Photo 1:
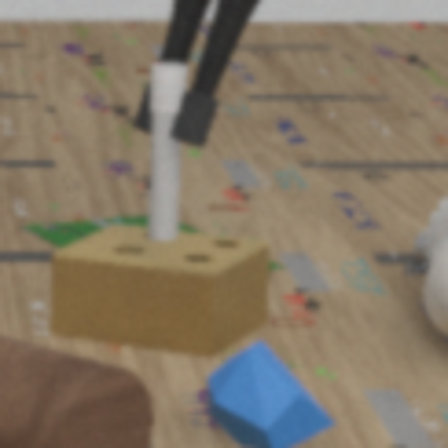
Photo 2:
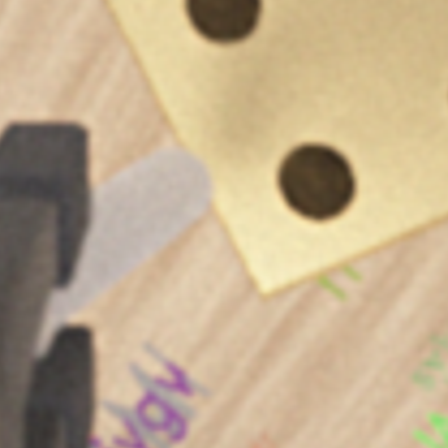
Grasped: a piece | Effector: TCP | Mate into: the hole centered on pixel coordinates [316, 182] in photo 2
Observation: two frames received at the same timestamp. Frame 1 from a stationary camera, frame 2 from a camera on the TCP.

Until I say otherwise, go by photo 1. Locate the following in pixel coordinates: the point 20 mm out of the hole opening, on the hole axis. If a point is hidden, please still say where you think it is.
[200, 189]
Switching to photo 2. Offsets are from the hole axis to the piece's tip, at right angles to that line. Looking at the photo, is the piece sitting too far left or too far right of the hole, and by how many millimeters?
Too far left, 12.6 mm
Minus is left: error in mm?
-12.6 mm
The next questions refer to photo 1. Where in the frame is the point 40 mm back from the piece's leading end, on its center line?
[167, 98]
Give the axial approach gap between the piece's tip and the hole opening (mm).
7.2 mm
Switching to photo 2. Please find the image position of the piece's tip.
[179, 183]
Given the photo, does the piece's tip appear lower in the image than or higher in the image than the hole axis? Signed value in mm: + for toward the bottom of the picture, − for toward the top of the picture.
-0.7
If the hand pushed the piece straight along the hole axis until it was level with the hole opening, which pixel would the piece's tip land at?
[205, 165]
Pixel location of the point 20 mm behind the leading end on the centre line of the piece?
[93, 242]
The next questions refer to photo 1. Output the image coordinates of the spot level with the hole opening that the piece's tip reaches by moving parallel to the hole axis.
[161, 263]
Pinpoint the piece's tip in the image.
[162, 238]
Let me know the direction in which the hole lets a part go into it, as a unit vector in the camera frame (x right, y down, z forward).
[0.00, 0.98, 0.17]
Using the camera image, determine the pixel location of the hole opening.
[198, 258]
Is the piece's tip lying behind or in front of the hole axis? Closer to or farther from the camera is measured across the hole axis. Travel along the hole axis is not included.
In front
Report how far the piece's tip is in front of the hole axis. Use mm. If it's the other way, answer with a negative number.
7.3
